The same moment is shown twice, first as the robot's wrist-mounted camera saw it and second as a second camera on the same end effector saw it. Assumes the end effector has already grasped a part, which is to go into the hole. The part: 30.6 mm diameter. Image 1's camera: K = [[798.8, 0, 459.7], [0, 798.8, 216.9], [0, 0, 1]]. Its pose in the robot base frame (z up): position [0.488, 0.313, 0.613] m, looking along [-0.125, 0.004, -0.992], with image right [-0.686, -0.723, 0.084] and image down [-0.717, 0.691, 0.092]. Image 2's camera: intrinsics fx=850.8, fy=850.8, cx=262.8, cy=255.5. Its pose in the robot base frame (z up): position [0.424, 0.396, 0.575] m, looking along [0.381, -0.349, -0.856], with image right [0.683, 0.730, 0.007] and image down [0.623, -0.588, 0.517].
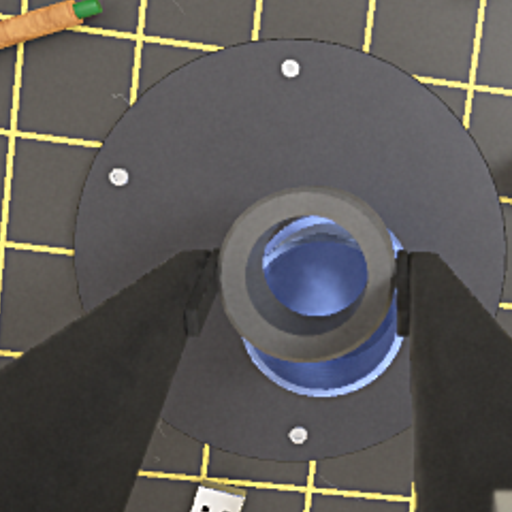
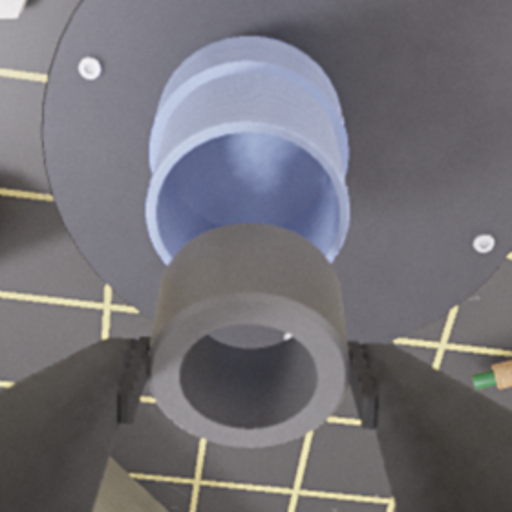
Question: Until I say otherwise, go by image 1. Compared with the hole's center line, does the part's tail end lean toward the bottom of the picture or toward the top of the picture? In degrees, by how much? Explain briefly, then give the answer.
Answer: Leading end at (317, 263)
10 mm back along its center line: (312, 269)
If it were straight, that would be at (311, 271)
The difference has a component of 2.2 px toward the top of the picture
At about 5.4 px/mm, that's 2.2 / 5.4 = 0.4 mm
Its tail end leans asin(0.4 / 10) = 2° that way, so its leading end points toward the bottom of the picture
Final answer: 2° up
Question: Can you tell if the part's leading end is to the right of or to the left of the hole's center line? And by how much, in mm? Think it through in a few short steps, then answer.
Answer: Leading end at (317, 263), hole at (323, 316)
Gap along the axis ≈ 6.9 mm
Pushed straight in, it lands at (320, 258)
Its miss has a component of 2.0 px to the left
Scale that way ≈ 4.93 px/mm
Offset = 2.0 / 4.93 = 0.4 mm
Final answer: 0.4 mm left
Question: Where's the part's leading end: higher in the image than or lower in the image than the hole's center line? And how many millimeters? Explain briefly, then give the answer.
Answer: Leading end at (317, 263), hole at (323, 316)
Gap along the axis ≈ 6.9 mm
Pushed straight in, it lands at (320, 258)
Its miss has a component of 58.0 px toward the top of the picture
Scale that way ≈ 4.82 px/mm
Offset = 58.0 / 4.82 = 12.0 mm
Final answer: 12.0 mm higher
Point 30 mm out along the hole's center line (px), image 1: (307, 354)
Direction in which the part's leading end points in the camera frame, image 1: [-0.09, -0.05, 0.99]
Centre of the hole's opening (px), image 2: (248, 217)
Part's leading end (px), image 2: (250, 300)
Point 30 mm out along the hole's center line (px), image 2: (246, 321)
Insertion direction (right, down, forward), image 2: [-0.01, -0.52, 0.86]
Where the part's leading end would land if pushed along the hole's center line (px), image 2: (250, 278)
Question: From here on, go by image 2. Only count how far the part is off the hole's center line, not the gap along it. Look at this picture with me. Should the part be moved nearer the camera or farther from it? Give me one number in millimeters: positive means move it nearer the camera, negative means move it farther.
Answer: +12.0 mm
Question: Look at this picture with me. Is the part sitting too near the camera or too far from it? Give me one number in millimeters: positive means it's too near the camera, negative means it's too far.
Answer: -12.0 mm
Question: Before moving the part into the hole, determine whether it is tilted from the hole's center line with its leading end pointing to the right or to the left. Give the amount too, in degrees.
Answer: 0°
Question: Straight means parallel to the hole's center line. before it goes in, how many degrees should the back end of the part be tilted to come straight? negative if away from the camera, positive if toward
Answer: +2°
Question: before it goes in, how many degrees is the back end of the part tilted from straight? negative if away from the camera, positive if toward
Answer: -2°
